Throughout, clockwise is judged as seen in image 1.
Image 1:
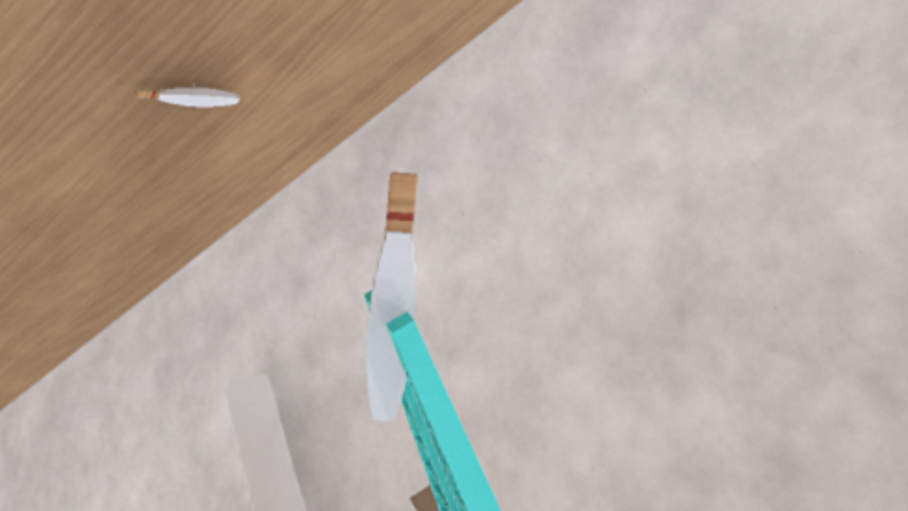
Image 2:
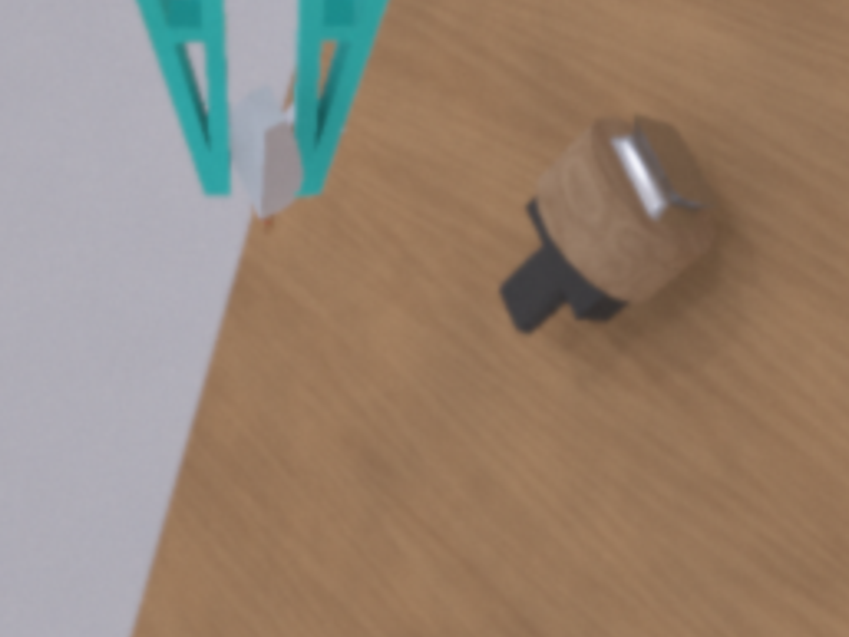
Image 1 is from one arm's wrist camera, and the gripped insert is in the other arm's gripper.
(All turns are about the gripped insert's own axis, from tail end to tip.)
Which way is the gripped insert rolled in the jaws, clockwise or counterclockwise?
Clockwise
